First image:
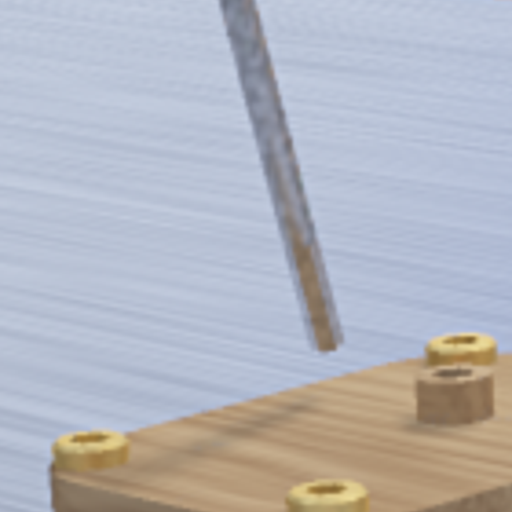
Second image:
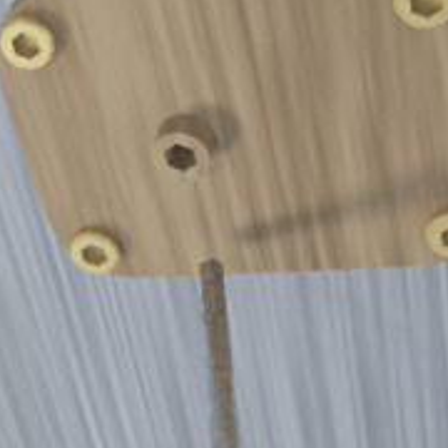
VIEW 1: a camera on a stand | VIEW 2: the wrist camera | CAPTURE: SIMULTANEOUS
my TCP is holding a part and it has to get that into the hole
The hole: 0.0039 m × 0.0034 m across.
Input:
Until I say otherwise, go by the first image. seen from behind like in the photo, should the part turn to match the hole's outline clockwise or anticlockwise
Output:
anticlockwise
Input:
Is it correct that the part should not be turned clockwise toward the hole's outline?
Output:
Yes
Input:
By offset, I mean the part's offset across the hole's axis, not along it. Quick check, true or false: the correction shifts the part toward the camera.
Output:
True
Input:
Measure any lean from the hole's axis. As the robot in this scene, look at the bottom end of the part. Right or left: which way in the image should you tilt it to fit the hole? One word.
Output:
left
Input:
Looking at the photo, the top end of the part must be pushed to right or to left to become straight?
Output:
right
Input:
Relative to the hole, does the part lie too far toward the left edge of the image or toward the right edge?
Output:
It lies too far toward the left edge.
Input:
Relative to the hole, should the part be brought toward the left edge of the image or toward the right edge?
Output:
It should be brought toward the right edge.
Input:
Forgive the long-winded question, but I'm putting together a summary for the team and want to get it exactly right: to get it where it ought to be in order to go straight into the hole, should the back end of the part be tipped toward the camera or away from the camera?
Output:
Away
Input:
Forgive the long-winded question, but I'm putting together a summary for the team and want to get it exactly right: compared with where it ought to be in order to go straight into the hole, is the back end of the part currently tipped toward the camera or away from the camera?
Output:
Toward
